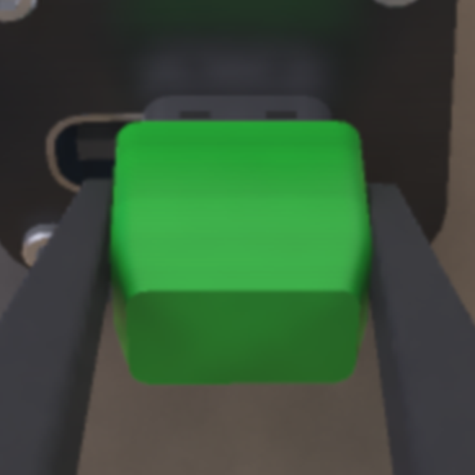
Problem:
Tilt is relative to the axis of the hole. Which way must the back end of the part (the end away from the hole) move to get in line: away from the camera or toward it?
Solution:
Away from the camera
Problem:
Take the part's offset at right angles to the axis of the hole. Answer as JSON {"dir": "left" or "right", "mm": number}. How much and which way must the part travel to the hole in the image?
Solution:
{"dir": "left", "mm": 8}
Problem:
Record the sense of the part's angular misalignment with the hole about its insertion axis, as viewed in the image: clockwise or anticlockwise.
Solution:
clockwise
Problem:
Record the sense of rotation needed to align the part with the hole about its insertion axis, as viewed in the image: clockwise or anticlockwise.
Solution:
anticlockwise
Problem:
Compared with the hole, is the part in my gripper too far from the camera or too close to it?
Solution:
It's too close to the camera.
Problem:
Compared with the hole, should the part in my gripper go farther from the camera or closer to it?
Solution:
It should go farther from the camera.
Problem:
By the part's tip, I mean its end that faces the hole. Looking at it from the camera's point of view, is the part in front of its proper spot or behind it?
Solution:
front
